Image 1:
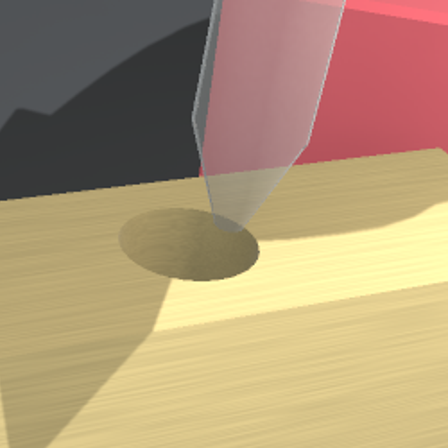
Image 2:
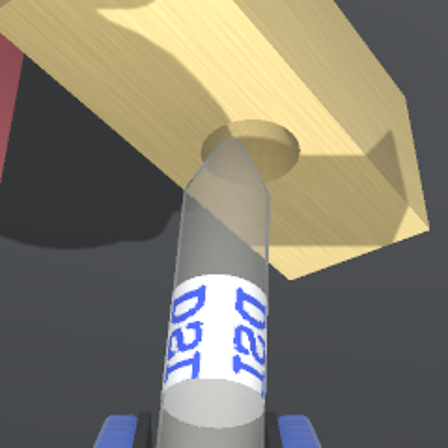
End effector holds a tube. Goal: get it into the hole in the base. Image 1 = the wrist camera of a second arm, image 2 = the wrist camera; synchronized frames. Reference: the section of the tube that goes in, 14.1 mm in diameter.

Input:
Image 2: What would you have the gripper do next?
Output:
Swing the tube's back end 3 degrees right and 3 degrees away from the camera, pivoting on its tip. Move the tube 3.5 mm right and 4.4 mm away from the camera. Then guide it straight in.
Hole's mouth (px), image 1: [189, 242]
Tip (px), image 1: [228, 225]
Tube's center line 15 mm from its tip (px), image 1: [254, 109]
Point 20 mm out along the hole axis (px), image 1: [210, 86]
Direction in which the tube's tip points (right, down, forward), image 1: [-0.15, 0.79, 0.60]
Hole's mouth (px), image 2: [250, 153]
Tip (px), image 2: [230, 143]
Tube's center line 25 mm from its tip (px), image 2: [222, 258]
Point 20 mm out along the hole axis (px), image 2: [253, 246]
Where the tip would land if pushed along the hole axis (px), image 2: [230, 137]
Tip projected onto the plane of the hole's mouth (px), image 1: [227, 235]
